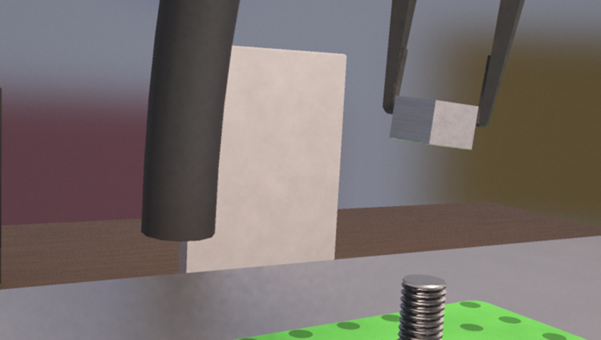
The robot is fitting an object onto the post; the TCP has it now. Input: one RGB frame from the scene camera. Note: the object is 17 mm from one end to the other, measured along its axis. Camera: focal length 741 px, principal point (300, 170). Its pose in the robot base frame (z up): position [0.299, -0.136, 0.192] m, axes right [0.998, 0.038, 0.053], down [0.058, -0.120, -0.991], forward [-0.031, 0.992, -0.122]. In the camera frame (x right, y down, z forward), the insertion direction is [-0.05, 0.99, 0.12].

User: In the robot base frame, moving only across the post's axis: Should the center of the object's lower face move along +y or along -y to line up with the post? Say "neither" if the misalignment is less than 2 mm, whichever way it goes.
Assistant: +y

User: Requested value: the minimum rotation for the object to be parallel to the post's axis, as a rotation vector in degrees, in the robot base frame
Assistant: [2, -5, 0]

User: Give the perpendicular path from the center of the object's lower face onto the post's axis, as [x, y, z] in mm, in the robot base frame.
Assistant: [4.1, 16.8, 0.0]

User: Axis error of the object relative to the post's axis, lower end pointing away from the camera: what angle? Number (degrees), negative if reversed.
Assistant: -2.5

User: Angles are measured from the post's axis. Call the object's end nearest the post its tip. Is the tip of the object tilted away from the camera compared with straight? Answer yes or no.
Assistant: no

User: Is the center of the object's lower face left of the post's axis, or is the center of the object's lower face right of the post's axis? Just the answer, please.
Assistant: Left

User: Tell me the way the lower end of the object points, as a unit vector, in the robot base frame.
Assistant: [-0.08, -0.03, -1.00]

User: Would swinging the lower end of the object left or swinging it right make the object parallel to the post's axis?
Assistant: Right

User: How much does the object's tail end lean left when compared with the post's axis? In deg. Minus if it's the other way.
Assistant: -4.5

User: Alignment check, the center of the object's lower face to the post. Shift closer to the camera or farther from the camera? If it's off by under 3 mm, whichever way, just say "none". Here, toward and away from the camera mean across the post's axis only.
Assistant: Farther

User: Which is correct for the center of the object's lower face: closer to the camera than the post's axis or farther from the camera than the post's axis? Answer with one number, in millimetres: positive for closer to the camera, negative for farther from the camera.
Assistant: 17.2
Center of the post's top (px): (424, 280)
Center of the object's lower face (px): (430, 143)
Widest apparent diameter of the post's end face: 42 px
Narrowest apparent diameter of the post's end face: 11 px
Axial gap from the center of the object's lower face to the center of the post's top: 61.0 mm
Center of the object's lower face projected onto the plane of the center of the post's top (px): (419, 290)
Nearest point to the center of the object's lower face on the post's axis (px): (434, 140)
